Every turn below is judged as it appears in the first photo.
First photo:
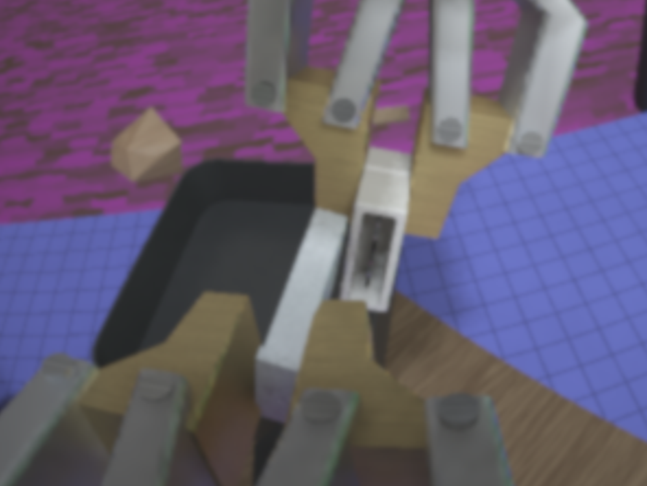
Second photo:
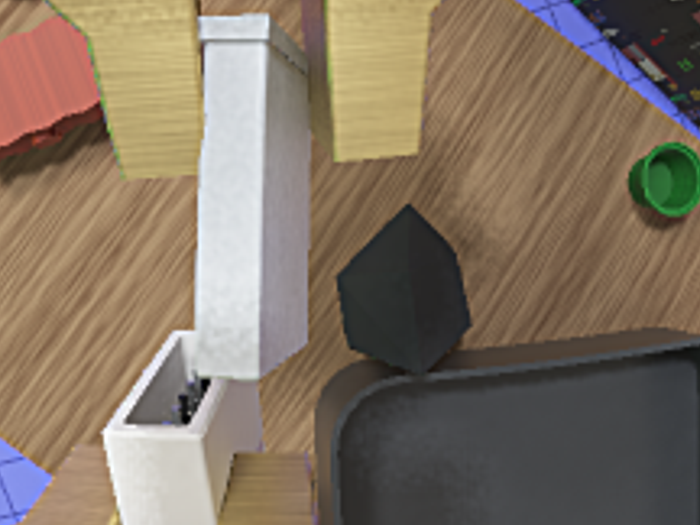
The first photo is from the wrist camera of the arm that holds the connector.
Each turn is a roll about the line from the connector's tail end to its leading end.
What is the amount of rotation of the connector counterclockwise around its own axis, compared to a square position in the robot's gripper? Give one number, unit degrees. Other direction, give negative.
-16
